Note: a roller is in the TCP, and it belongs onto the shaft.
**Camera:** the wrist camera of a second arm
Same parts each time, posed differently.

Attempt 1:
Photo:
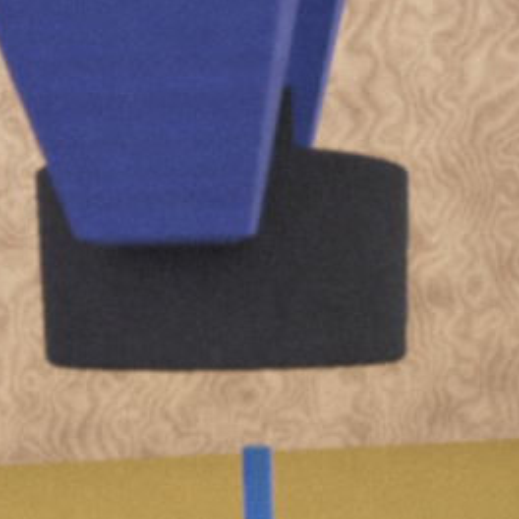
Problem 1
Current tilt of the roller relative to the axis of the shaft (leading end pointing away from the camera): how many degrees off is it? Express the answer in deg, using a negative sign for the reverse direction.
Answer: -5
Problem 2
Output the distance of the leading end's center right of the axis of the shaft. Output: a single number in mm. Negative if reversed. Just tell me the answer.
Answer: -3
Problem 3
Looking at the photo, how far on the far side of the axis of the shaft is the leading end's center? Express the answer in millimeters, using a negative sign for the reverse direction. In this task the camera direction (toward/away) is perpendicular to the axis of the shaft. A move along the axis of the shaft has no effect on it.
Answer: -1
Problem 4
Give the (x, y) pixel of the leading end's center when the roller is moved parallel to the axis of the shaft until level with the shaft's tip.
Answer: (230, 449)
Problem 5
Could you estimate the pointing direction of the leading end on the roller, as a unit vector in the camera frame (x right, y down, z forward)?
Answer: [0.01, 0.99, 0.17]
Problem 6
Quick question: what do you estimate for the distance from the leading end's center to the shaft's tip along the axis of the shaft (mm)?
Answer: 11 mm

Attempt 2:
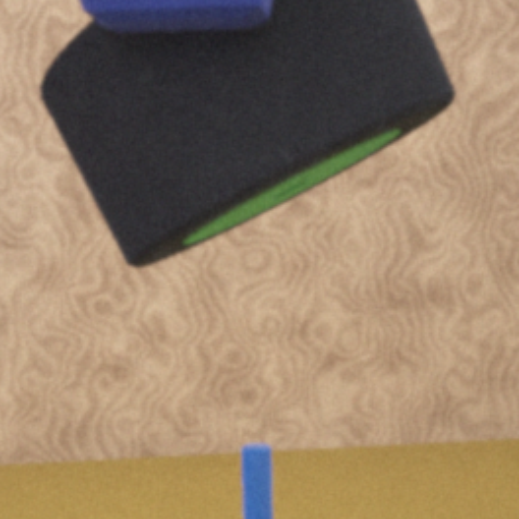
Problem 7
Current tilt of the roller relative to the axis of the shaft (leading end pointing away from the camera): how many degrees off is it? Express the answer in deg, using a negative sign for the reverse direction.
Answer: -2
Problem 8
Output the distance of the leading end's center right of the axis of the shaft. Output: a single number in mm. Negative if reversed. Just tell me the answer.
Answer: 5
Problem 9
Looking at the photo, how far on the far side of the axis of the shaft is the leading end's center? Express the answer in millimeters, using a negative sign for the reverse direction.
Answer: 2
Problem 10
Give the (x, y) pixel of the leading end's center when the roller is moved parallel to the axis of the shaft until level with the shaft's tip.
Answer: (294, 440)
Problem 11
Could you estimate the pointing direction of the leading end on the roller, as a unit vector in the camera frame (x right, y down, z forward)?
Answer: [0.44, 0.87, 0.21]
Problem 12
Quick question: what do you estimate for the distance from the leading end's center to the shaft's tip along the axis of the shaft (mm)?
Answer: 32 mm

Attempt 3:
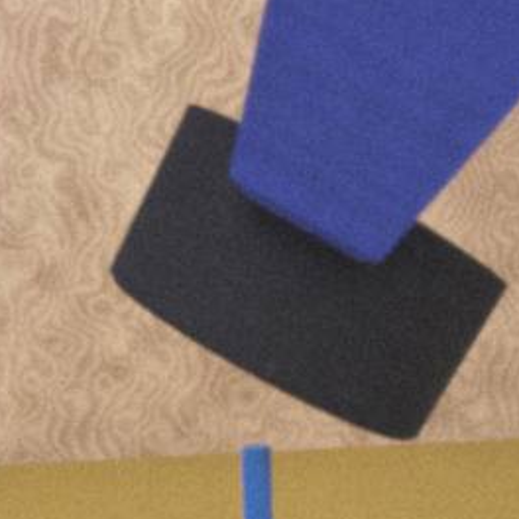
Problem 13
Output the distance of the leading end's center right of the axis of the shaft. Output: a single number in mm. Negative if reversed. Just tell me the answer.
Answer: 1
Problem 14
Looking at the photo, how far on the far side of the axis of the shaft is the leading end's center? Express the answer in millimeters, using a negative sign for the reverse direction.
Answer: 2
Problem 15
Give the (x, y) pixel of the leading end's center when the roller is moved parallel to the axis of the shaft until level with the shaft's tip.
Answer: (266, 442)
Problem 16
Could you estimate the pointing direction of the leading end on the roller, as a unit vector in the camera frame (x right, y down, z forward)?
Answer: [-0.48, 0.85, 0.23]
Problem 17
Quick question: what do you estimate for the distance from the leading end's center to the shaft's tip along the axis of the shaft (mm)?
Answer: 11 mm

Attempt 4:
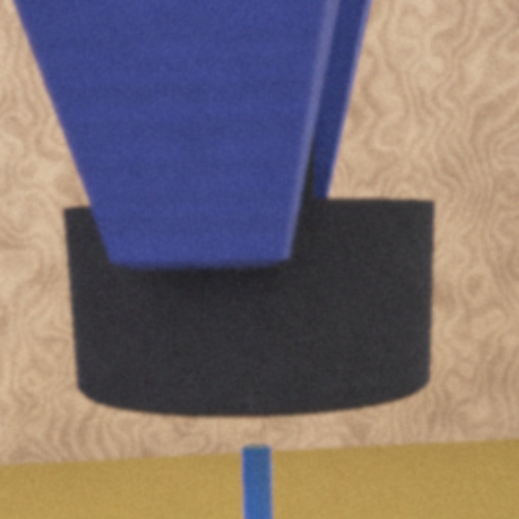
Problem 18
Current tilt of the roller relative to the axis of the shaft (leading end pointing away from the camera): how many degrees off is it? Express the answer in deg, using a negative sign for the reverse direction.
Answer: 0
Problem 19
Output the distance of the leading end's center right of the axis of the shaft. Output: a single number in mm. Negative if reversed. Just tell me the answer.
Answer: 0
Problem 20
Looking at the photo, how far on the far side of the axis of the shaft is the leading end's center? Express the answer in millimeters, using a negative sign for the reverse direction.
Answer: 0
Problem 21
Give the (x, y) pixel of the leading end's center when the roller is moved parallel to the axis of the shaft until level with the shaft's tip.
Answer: (256, 445)
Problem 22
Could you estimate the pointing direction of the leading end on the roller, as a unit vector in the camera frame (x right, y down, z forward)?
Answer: [0.02, 0.97, 0.26]
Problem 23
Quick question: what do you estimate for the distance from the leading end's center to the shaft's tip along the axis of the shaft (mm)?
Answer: 8 mm

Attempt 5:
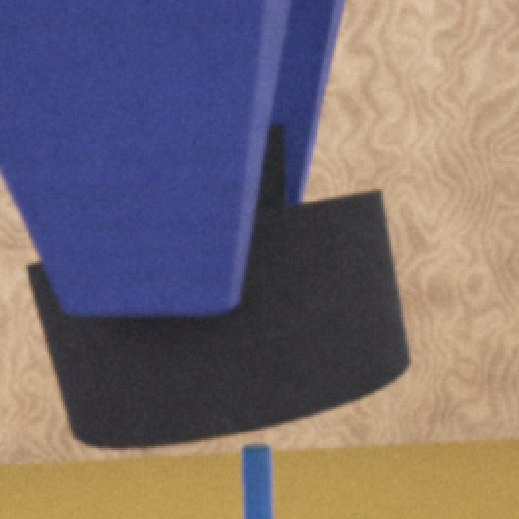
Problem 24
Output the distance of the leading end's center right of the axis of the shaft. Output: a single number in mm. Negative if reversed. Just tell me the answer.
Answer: -2
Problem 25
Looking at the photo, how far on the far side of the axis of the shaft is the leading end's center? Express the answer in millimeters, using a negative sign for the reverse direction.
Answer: 1
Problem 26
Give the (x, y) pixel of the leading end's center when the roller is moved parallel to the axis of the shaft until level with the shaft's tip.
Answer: (243, 443)
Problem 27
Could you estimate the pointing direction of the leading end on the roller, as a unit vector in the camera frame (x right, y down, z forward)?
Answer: [0.21, 0.94, 0.26]
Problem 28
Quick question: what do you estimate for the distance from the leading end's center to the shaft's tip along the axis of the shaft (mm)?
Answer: 6 mm

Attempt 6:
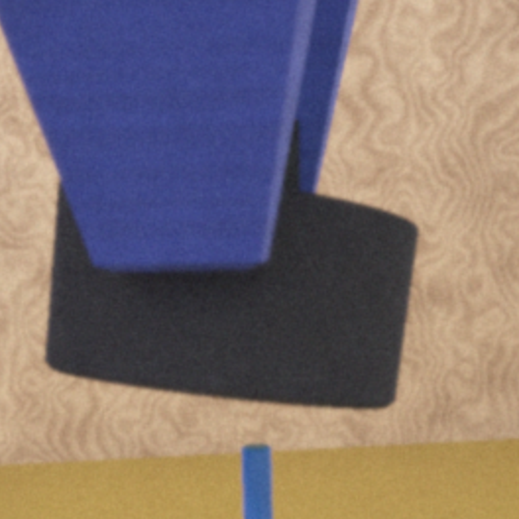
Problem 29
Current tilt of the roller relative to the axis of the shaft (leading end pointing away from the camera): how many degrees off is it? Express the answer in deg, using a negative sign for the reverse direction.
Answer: -6
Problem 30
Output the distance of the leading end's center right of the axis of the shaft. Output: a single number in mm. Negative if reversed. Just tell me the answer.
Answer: -4
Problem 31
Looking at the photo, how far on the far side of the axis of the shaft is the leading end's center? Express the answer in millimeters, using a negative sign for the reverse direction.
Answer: 0
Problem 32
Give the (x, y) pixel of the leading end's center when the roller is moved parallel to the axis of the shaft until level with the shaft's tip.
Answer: (224, 445)
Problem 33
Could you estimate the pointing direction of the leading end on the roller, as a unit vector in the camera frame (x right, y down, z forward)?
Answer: [-0.12, 0.98, 0.15]
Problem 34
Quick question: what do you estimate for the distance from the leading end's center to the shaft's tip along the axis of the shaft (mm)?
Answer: 8 mm

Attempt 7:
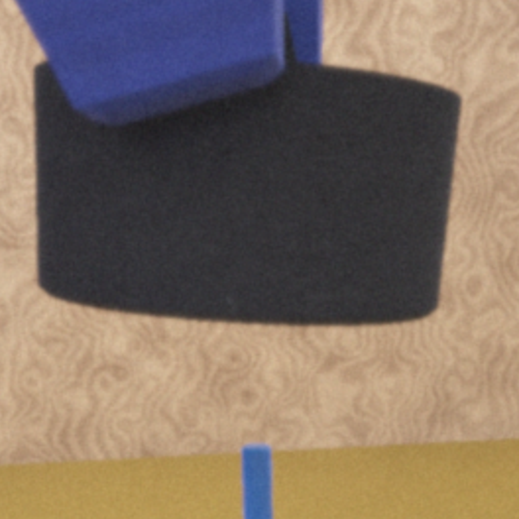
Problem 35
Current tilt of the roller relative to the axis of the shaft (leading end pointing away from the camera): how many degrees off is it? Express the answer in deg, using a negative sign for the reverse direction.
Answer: 2
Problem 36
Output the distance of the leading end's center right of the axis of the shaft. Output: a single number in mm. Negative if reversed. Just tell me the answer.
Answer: -1
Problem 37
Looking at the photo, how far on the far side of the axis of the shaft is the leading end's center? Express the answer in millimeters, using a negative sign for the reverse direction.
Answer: -10
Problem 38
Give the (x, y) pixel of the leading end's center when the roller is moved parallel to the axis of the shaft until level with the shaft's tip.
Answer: (244, 465)
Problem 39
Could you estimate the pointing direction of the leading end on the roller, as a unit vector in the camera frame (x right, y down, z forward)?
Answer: [-0.06, 0.95, 0.29]
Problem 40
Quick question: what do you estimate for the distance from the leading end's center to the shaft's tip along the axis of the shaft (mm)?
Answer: 20 mm
